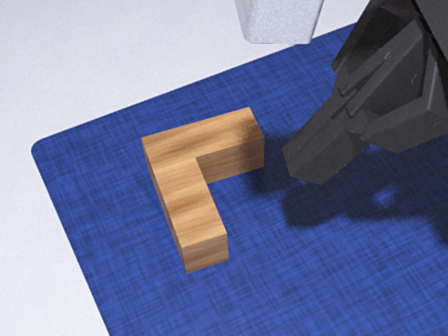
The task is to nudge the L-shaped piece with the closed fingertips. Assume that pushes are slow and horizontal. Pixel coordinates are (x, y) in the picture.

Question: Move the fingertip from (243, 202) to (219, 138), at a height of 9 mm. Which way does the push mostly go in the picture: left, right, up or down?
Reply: up

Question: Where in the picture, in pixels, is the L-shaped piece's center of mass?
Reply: (198, 179)

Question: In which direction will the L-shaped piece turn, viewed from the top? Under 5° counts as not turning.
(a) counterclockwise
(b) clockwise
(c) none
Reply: a
